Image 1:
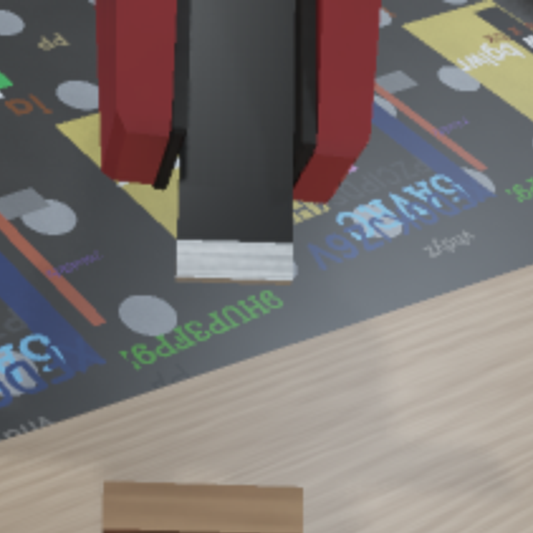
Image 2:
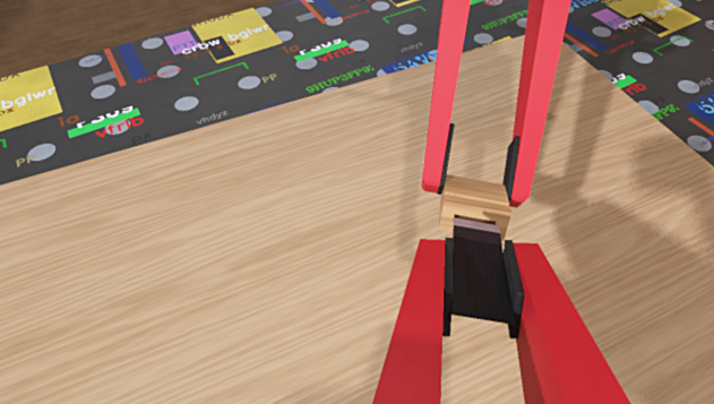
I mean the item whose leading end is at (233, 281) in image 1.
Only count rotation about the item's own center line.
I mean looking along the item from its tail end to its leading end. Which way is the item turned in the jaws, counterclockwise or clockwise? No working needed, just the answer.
Clockwise

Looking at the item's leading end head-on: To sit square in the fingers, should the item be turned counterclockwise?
No

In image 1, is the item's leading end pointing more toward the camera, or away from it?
Toward

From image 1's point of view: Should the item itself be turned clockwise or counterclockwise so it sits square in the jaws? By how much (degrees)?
Clockwise, 8.4°
